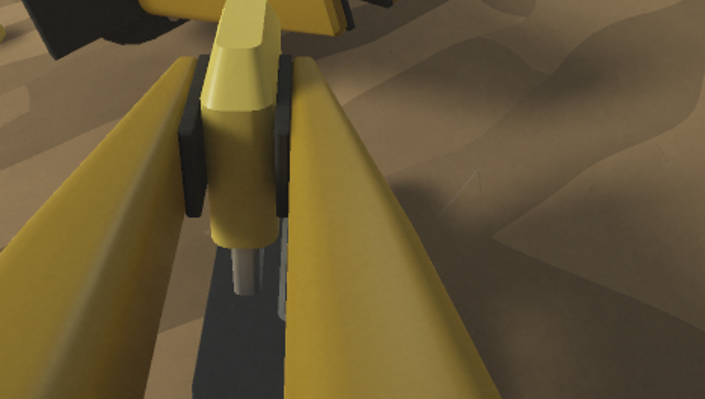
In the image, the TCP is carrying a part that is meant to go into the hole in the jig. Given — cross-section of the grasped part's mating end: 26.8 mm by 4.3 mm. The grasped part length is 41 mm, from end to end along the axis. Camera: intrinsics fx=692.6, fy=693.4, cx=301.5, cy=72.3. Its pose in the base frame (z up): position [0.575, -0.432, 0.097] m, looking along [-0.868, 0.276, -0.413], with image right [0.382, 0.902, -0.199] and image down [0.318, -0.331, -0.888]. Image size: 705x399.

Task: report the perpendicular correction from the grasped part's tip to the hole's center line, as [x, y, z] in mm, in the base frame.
[-1.4, 7.2, 0.0]

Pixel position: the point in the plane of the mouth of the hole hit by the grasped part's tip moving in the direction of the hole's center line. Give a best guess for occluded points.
[265, 281]

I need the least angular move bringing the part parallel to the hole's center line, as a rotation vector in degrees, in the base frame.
[9, -8, 0]

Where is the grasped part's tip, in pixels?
[252, 236]

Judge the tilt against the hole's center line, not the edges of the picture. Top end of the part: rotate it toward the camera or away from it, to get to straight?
Away

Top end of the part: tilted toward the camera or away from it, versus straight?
Toward

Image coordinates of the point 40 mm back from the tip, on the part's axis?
[243, 25]

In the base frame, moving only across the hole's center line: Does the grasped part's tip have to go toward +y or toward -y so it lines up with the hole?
+y

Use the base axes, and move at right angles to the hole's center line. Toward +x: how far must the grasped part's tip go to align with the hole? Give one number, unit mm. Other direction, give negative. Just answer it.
-1.4

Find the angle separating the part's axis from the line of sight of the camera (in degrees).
47.9 deg

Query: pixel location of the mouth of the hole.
[299, 260]

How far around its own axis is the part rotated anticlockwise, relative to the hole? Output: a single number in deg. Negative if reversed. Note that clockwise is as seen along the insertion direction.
0.0

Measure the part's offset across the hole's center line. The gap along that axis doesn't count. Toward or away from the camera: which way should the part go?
Away from the camera

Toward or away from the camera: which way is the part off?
Toward the camera

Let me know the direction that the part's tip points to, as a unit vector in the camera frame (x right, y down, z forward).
[0.00, 0.88, 0.48]

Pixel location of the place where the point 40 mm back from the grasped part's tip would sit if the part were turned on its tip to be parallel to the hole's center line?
[191, 23]

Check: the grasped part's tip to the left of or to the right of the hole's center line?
Left

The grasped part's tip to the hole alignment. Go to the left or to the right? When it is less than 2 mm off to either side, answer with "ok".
Right

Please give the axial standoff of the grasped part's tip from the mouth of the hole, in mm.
10.0 mm

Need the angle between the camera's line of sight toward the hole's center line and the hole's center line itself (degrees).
50.9 deg

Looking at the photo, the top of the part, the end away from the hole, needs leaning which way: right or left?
left

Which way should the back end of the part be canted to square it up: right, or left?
It should be canted left.

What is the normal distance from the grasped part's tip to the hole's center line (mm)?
7.4 mm
